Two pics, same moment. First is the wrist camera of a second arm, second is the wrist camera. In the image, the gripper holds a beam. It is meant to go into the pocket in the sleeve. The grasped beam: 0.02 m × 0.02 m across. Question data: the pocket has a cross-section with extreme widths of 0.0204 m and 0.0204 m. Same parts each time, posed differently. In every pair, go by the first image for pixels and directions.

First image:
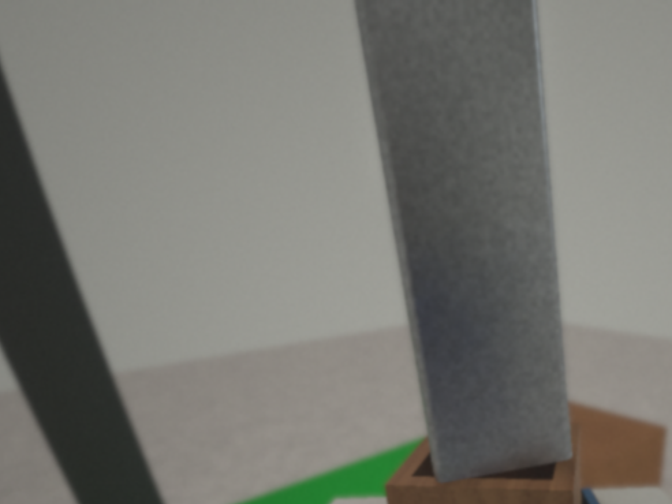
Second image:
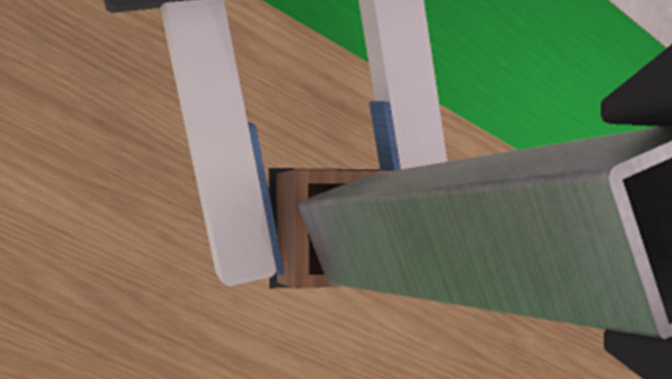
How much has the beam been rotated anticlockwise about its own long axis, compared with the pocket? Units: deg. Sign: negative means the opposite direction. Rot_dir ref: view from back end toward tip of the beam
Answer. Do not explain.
21
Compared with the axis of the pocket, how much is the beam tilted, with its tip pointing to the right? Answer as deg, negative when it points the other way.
3
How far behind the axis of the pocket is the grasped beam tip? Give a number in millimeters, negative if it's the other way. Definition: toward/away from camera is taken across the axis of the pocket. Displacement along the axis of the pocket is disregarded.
0
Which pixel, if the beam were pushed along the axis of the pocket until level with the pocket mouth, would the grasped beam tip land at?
(494, 450)

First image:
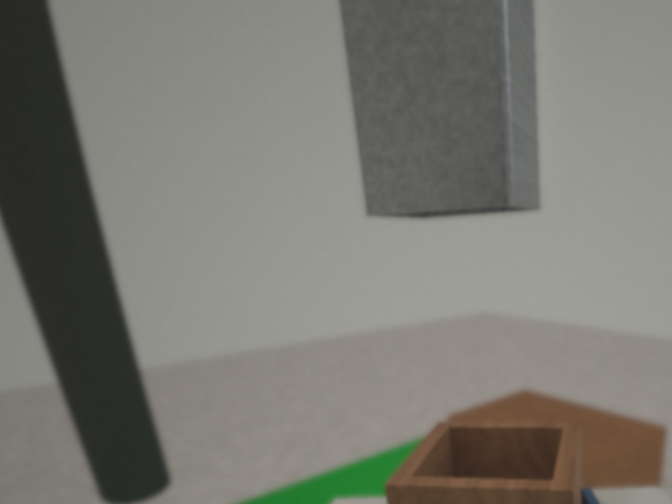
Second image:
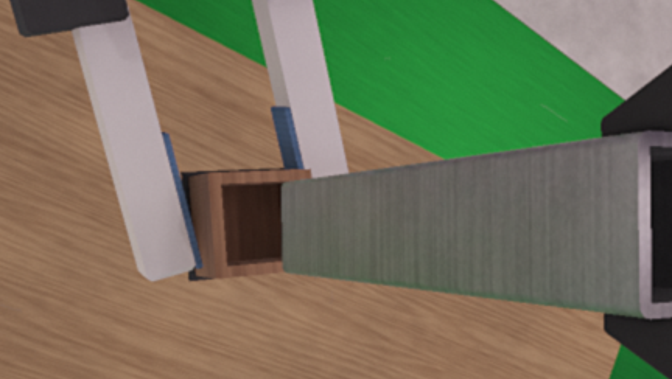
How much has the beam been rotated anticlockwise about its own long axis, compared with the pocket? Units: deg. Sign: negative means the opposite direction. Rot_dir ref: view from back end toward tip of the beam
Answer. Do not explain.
-3
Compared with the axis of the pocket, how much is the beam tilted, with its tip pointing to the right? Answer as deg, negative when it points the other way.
0
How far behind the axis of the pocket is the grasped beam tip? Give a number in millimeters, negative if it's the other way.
2
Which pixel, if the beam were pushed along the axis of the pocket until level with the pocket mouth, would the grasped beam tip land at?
(478, 446)

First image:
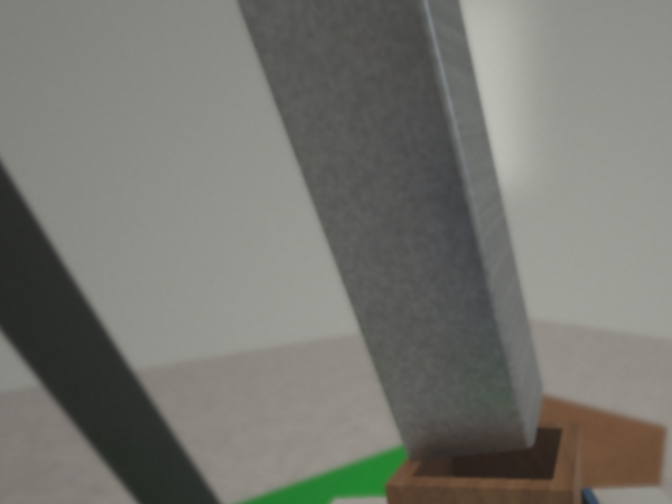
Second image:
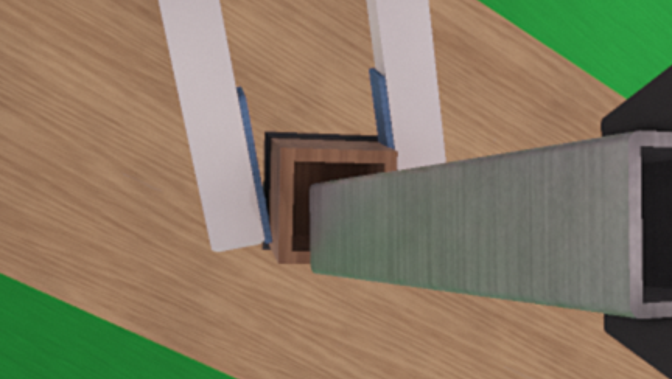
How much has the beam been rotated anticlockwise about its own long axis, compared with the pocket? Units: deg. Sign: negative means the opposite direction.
0
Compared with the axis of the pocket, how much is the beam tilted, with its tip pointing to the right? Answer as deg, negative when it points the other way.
10
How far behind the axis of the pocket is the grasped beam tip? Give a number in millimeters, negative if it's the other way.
5
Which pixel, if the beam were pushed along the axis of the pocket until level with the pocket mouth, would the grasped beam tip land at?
(481, 439)

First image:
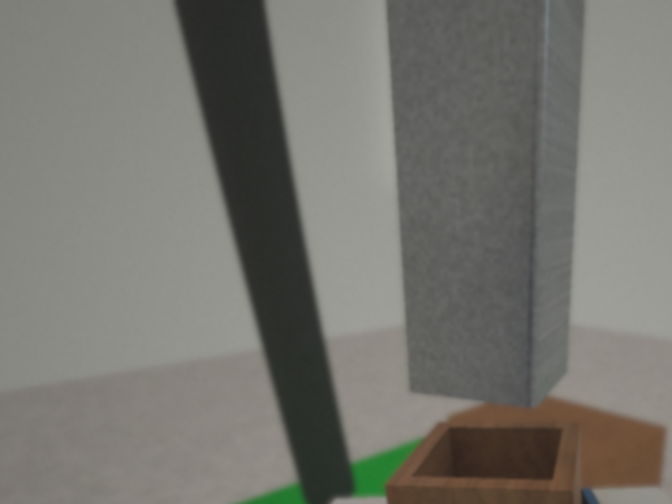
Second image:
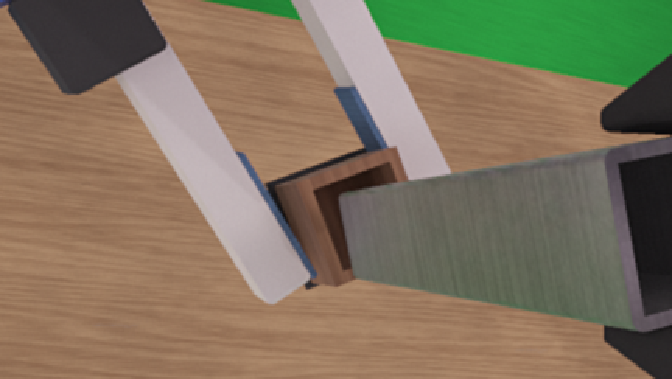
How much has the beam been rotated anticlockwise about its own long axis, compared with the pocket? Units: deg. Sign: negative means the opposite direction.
-10
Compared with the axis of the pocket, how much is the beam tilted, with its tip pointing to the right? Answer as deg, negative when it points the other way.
-3
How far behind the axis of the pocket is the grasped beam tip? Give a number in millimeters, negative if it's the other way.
3
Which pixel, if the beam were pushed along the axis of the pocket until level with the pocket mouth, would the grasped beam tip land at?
(496, 441)
